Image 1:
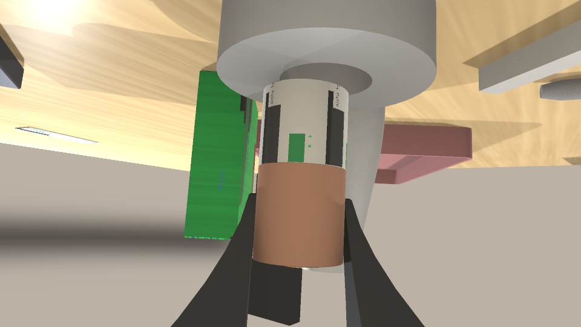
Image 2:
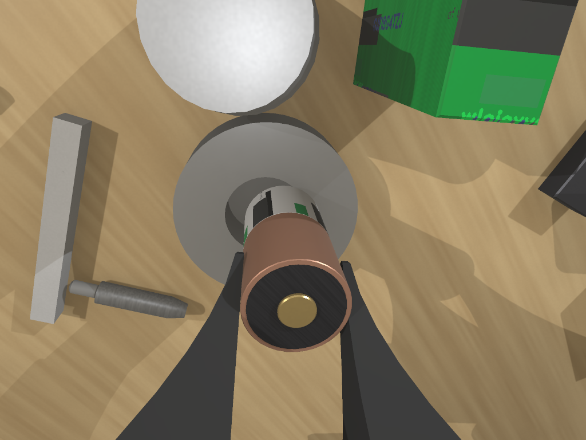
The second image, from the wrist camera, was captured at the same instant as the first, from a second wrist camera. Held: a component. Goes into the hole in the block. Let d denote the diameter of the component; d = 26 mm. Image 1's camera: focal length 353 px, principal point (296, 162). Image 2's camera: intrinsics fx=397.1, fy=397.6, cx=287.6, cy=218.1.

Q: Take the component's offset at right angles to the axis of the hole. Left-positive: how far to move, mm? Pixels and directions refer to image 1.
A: -5.8 mm
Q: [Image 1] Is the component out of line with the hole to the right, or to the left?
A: left
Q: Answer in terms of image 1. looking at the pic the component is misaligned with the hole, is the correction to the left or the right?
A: to the right
